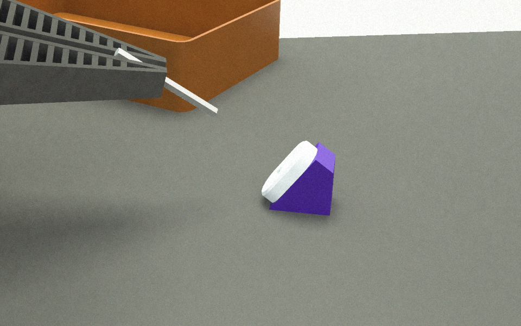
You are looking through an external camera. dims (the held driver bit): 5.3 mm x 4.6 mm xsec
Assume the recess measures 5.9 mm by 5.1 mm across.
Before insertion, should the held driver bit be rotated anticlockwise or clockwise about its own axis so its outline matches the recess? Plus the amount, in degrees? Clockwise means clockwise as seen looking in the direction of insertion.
Can't tell exactly from this view: probably between 25° clockwise and 19° anticlockwise. A closer look or another angle would help.
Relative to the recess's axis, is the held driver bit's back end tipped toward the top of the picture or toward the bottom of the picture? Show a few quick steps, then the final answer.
Tip at [215, 112]
50 mm back along its center line: [131, 61]
If it were straight, that would be at [133, 49]
The difference has a component of 10.1 px toward the bottom of the picture
At about 2.11 px/mm, that's 10.1 / 2.11 = 4.8 mm
Its back end leans asin(4.8 / 50) = 6° that way, so its tip points toward the top of the picture
So: down
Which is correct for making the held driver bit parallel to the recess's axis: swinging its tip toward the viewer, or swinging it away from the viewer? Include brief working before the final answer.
If it were straight, the held driver bit would be seen about 85° from end-on
It's seen about 65° from end-on
Its back end leans 85 - 65 = 20° toward the viewer, so its tip points away from the viewer
So: toward
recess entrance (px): [277, 172]
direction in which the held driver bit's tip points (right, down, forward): [0.75, 0.45, 0.49]
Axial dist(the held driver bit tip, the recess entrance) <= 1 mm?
no
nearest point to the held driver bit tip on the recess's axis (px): [209, 119]
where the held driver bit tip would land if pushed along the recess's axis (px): [283, 165]
